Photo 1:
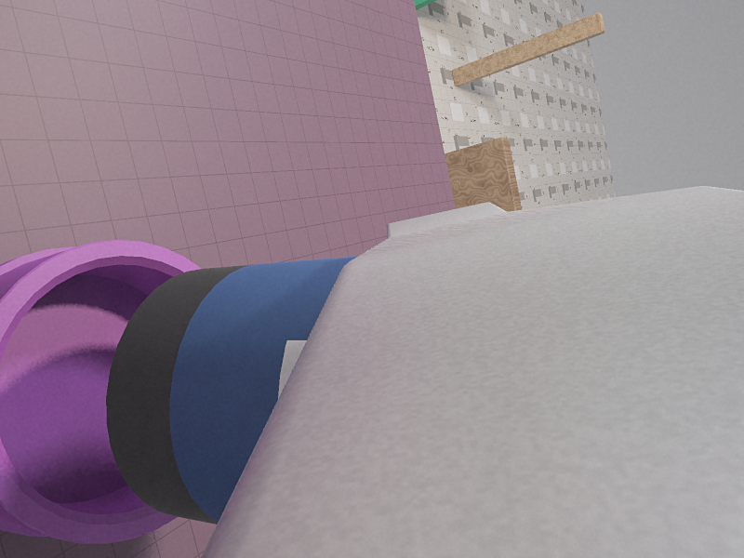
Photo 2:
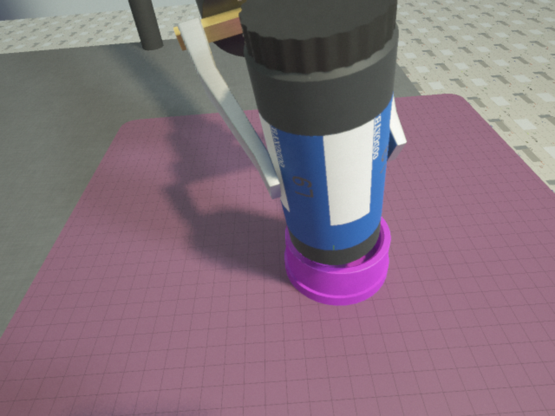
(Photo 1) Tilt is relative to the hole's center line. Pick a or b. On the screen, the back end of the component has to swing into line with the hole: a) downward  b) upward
b
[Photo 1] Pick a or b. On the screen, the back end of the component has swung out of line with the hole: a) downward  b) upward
a
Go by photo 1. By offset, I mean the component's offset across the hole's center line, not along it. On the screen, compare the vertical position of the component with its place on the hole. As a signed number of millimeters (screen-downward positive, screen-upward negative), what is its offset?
+1 mm
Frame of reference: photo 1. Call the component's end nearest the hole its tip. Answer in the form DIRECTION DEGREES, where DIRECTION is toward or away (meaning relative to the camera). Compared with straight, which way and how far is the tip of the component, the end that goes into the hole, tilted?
toward 10
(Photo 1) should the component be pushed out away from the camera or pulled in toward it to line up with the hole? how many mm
pulled in toward the camera, 10 mm
